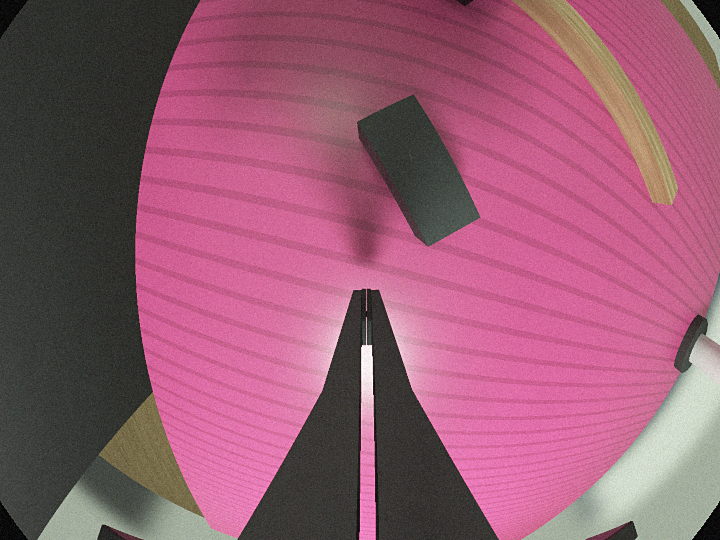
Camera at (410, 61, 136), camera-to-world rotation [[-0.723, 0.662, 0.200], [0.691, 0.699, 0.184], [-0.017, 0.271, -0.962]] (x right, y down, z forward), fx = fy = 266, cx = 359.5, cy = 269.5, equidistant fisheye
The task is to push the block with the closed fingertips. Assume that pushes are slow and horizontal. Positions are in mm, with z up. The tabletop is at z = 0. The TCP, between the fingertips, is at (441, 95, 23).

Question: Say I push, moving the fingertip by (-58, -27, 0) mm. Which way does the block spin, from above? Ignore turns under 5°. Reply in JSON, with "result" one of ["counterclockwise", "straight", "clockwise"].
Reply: {"result": "counterclockwise"}

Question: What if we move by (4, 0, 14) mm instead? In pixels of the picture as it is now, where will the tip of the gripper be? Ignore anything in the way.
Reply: (358, 320)

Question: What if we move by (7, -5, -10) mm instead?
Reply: (348, 294)

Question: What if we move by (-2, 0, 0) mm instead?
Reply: (369, 298)
